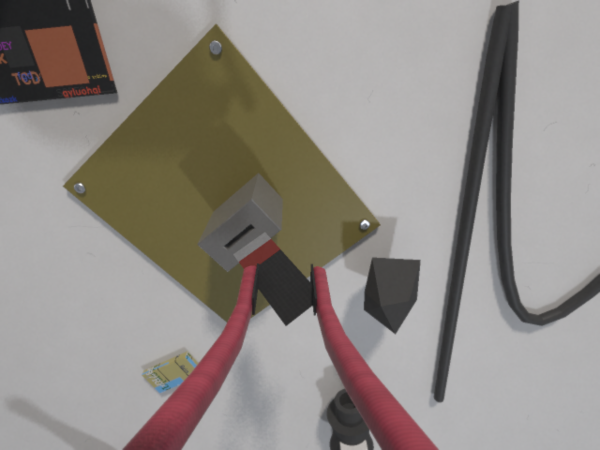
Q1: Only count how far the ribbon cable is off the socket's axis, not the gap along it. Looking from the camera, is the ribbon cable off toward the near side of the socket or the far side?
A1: Near side

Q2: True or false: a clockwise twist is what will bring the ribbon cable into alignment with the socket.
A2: False

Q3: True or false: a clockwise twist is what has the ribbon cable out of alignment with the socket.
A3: True

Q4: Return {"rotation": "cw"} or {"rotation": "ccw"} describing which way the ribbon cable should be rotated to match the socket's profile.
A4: {"rotation": "ccw"}

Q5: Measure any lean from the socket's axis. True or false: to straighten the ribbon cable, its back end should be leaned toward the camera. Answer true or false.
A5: true

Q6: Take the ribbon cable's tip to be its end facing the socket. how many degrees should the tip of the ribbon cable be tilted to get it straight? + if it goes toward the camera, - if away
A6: -2°

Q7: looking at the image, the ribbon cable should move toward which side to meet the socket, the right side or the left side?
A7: the left side

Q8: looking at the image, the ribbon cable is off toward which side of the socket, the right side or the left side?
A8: the right side

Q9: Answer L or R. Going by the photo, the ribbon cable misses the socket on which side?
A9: R

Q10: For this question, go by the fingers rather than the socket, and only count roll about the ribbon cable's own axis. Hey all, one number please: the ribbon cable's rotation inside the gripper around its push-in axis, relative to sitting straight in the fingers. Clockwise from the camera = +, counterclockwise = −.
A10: -22°

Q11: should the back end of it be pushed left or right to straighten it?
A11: left

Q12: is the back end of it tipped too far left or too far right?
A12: right

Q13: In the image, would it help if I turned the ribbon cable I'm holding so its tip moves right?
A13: Yes
